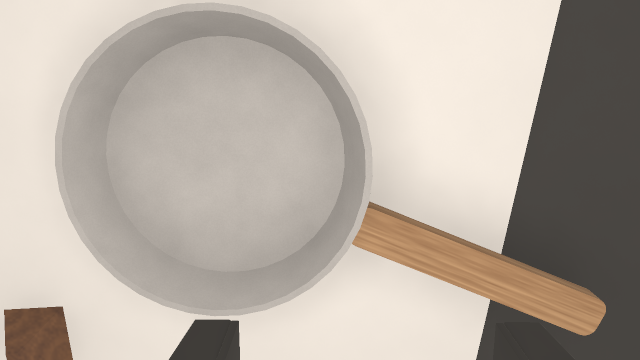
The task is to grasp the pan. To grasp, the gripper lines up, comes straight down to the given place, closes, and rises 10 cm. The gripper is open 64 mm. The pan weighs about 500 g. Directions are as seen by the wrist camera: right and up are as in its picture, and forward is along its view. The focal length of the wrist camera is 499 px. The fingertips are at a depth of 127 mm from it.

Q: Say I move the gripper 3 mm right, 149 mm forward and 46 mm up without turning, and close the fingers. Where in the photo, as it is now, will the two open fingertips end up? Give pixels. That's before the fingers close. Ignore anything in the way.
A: [289, 177] and [405, 178]

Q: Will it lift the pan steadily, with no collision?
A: No.

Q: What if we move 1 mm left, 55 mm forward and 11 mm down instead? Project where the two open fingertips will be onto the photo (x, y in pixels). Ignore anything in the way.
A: [260, 331] and [436, 333]
